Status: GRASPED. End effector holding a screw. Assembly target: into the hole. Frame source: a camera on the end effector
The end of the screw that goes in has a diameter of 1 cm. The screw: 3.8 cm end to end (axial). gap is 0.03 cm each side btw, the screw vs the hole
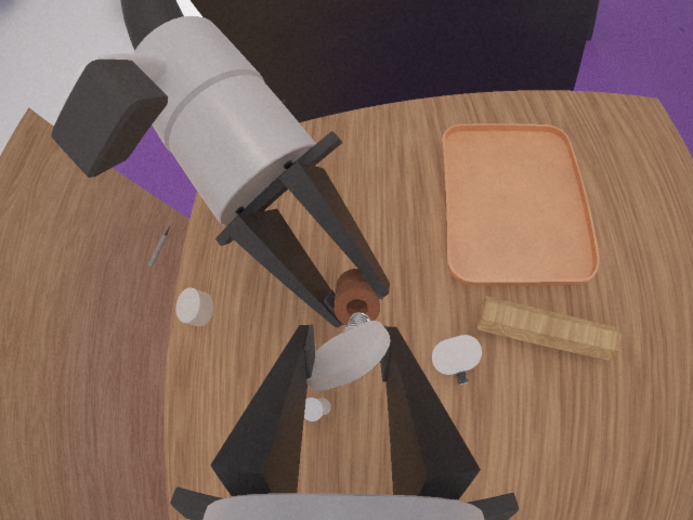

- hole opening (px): [357, 309]
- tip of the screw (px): [361, 320]
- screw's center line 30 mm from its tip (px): [338, 366]
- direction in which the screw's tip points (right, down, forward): [0.32, -0.42, 0.85]
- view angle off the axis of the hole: 33°
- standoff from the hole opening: 11.7 mm
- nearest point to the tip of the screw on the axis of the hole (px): [357, 322]
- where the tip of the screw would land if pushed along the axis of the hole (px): [360, 306]

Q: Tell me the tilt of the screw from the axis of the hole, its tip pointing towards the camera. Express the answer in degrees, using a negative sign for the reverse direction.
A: 2

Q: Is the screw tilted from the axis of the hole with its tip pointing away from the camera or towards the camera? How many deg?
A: towards, 2°

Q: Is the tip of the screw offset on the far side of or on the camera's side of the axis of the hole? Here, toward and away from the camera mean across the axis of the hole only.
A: camera's side

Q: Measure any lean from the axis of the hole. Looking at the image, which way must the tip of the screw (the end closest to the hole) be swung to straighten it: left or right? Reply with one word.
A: left

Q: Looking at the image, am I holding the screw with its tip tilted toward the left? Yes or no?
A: No

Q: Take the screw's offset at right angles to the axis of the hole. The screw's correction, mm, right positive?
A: -1.6 mm

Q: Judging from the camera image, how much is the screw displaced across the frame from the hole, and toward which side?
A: 1.6 mm toward the right
